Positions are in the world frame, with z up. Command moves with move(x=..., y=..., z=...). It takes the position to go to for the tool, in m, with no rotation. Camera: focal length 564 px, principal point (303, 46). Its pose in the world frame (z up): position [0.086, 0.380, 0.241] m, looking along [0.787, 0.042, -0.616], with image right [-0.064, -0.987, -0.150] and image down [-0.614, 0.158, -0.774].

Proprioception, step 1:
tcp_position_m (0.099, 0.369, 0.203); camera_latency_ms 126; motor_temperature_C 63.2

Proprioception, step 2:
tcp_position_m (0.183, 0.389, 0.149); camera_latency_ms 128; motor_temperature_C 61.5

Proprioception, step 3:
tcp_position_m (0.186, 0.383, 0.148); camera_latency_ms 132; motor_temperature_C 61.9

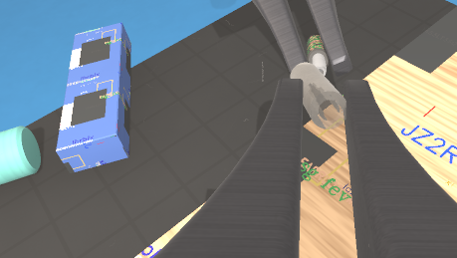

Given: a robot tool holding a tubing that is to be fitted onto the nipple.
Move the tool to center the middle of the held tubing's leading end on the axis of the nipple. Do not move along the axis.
move(x=0.186, y=0.379, z=0.148)
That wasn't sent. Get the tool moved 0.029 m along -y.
move(x=0.186, y=0.354, z=0.148)
